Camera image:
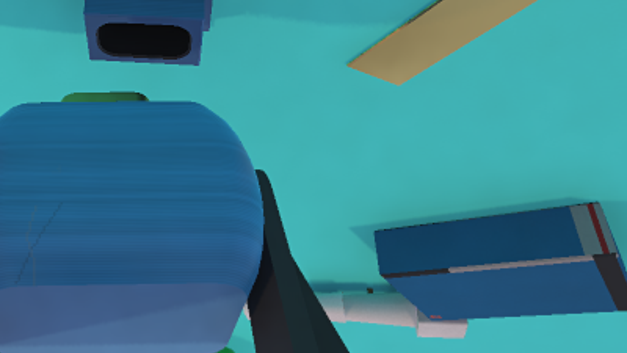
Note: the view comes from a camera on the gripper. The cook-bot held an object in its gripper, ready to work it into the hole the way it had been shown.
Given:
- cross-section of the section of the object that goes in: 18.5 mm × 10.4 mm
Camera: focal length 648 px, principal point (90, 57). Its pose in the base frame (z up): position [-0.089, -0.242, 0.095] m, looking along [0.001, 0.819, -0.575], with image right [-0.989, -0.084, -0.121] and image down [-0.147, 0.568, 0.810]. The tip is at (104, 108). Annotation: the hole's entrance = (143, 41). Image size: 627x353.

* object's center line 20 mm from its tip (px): (108, 194)
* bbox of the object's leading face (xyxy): [60, 92, 148, 123]
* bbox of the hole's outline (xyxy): [98, 24, 189, 58]
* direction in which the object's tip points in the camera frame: [-0.02, -0.72, 0.69]
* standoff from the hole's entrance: 15.3 mm
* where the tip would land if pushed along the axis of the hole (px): (112, 47)
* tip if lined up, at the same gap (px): (137, 103)

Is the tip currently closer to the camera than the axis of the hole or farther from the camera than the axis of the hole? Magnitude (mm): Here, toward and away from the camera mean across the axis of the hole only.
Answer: 3.2 mm farther

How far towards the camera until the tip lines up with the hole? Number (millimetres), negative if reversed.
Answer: 3.2

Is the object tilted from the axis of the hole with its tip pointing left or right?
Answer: left

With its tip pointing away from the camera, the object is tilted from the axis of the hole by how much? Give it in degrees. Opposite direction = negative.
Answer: 9

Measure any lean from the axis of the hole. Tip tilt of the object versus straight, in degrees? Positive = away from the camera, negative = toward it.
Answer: +9°

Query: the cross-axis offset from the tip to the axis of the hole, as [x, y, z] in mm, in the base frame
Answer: [-6.2, -3.6, 0.0]

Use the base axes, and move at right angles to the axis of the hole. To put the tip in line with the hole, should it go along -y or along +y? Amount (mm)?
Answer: 3.6 mm -y

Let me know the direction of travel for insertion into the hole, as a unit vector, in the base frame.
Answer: [0.00, 0.00, -1.00]
